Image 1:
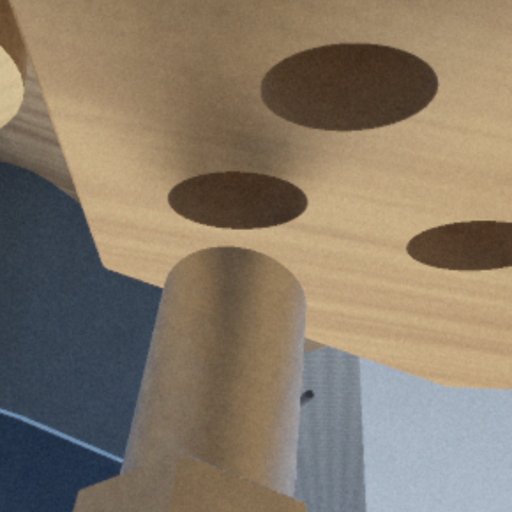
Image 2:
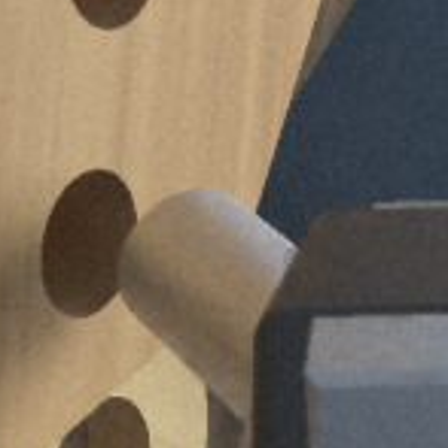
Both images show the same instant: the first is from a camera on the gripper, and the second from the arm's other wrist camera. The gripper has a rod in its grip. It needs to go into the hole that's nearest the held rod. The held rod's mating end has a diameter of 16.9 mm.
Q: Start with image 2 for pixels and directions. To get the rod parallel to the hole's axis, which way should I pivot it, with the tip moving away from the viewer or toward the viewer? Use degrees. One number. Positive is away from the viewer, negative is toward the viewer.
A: -20.5

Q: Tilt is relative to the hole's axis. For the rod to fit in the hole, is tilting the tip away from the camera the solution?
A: No

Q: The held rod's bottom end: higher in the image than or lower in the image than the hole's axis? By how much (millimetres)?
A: Higher, 0.5 mm

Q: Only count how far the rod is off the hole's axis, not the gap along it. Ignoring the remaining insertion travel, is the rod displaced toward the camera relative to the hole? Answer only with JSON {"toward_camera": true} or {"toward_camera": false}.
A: {"toward_camera": false}

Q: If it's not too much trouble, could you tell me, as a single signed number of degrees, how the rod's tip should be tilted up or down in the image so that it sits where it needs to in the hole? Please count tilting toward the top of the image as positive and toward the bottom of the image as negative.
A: -19.1°

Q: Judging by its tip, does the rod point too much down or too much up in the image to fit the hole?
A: up
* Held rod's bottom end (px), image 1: x=233, y=301
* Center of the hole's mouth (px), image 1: x=237, y=202
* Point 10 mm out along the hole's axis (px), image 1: x=235, y=279
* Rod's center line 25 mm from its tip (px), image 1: x=207, y=478
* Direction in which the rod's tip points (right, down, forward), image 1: [0.21, -0.53, 0.82]
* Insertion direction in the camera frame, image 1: [0.08, -0.86, 0.50]
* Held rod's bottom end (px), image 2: x=186, y=257
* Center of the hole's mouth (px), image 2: x=90, y=243
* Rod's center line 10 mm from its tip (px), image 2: x=231, y=297
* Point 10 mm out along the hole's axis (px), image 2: x=163, y=257
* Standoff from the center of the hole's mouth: 12.3 mm
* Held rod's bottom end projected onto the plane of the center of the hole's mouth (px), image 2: x=97, y=240
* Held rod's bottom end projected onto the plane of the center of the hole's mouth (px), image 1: x=235, y=206

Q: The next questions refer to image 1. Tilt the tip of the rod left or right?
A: Left

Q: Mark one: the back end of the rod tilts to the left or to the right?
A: left
